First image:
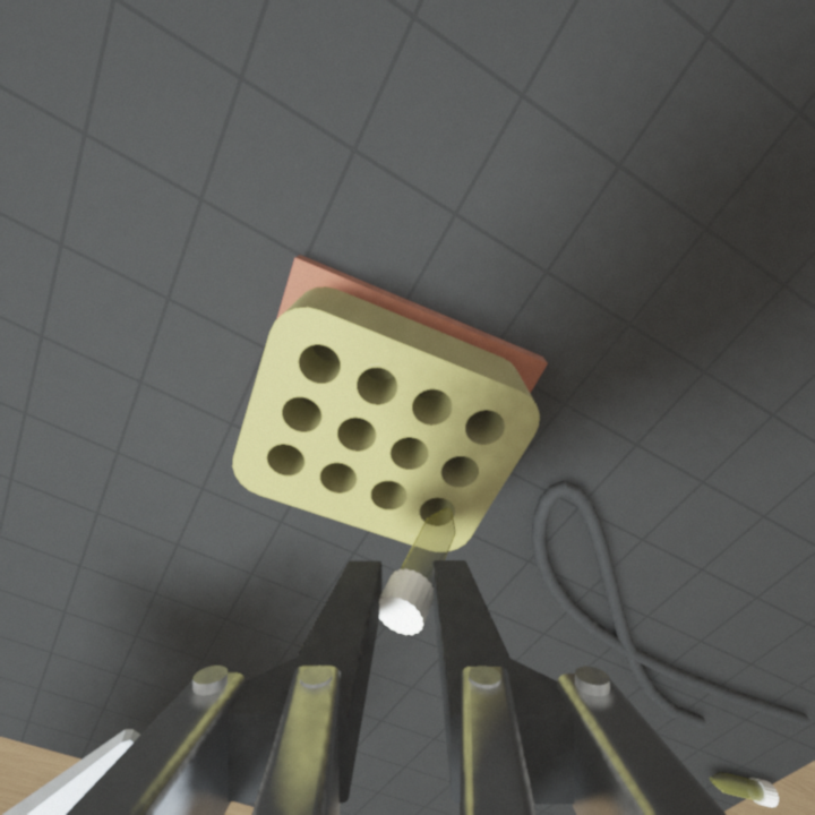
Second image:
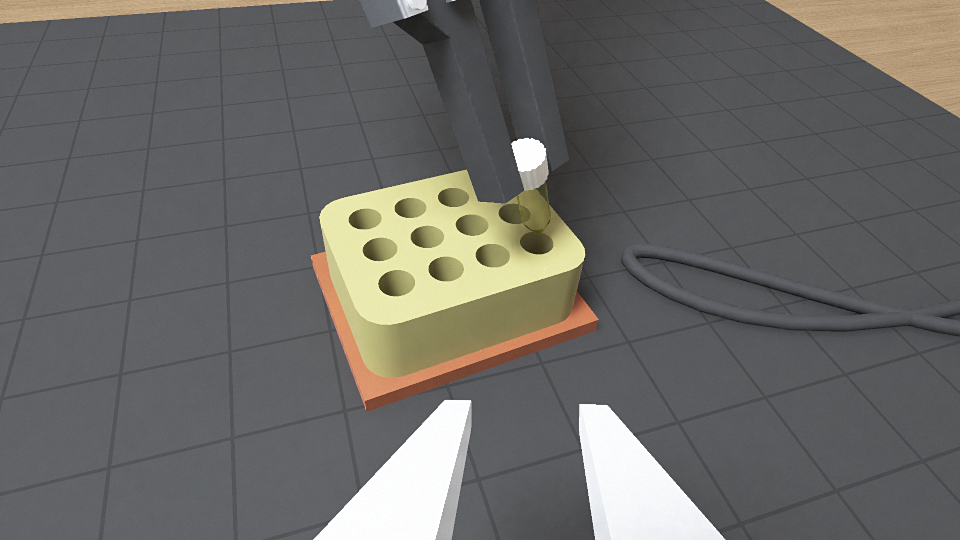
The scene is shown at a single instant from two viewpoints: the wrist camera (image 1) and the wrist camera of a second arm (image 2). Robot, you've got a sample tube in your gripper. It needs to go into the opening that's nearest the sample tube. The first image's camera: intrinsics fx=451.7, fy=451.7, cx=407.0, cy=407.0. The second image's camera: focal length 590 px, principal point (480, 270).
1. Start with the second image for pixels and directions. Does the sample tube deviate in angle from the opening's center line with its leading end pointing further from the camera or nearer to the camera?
further
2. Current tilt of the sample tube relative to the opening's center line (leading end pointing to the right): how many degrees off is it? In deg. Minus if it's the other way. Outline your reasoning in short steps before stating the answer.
Leading end at (538, 231)
30 mm back along its center line: (529, 180)
If it were straight, that would be at (549, 161)
The difference has a component of 17.0 px to the left
At about 3.15 px/mm, that's 17.0 / 3.15 = 5.4 mm
Its rear end leans asin(5.4 / 30) = 10° that way, so its leading end points to the right
Final answer: 10
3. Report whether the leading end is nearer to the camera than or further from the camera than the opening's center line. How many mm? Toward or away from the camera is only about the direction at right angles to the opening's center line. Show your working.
The second image: leading end at (538, 231), opening at (536, 242)
The first image: leading end at (448, 510), opening at (437, 512)
Let g be the gap along the axis, d the offset away from the second image's camera, and s the offset to the right in the second image
s ≈ 0.1 mm
In the second image it looks 4.0 mm out along the axis: 0.75 g + 0.66 d = 4.0
In the first image it looks -0.2 mm out along the axis: 0.63 g - 0.36 d + 0.69 s = -0.2
Solving: g = 1.8 mm, d = 4.0 mm
Final answer: 4.0 mm further
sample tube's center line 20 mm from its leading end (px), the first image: (428, 552)
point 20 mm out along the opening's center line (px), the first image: (440, 556)
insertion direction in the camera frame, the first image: [0.01, -0.44, 0.90]
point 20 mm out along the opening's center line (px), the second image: (543, 198)
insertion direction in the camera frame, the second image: [-0.05, 0.71, 0.71]
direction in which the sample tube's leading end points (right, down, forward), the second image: [0.18, 0.48, 0.86]
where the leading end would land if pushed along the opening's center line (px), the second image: (538, 235)
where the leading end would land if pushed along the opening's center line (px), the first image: (447, 507)
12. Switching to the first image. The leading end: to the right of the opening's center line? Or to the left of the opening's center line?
right
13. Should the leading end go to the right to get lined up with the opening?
no
